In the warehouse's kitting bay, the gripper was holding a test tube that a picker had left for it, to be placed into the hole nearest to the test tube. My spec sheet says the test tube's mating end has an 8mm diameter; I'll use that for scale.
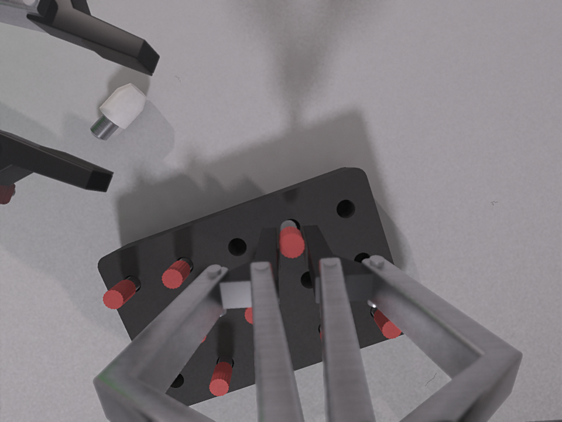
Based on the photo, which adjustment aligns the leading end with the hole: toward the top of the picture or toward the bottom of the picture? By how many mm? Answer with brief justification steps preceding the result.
Leading end at [288, 227], hole at [291, 228]
Gap along the axis ≈ 11.4 mm
Pushed straight in, it lands at [287, 223]
Its miss has a component of 4.8 px toward the top of the picture
Scale that way ≈ 1.82 px/mm
Offset = 4.8 / 1.82 = 2.6 mm
Answer: Down, 2.6 mm
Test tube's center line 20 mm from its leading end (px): [290, 237]
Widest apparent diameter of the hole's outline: 19 px
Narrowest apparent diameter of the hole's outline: 18 px
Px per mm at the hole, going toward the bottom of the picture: 1.8
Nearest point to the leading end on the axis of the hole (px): [292, 232]
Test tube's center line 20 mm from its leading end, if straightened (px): [290, 237]
